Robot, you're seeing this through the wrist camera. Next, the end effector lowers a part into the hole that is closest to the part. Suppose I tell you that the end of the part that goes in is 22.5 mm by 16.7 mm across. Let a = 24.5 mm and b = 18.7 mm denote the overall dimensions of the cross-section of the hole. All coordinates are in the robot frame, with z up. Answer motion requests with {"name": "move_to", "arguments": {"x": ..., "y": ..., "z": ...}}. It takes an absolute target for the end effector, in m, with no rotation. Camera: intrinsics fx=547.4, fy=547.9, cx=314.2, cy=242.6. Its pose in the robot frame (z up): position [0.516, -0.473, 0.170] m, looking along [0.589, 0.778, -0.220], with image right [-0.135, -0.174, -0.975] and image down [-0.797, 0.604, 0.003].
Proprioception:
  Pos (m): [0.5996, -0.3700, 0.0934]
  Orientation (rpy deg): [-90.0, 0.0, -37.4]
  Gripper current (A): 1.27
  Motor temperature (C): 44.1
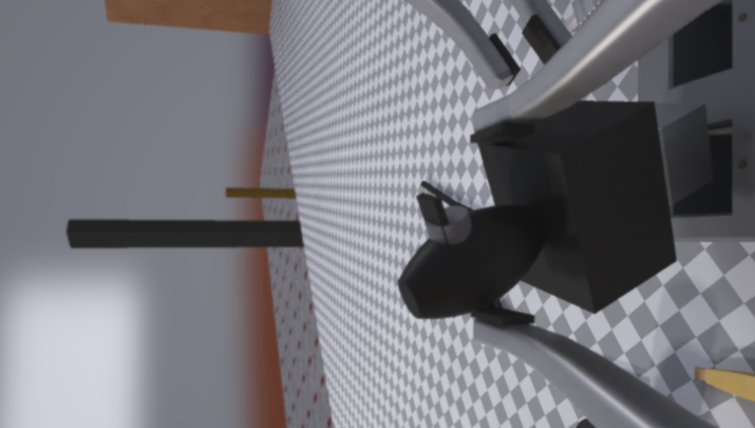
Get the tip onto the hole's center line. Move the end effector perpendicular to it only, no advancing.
{"name": "move_to", "arguments": {"x": 0.5925, "y": -0.3644, "z": 0.0934}}
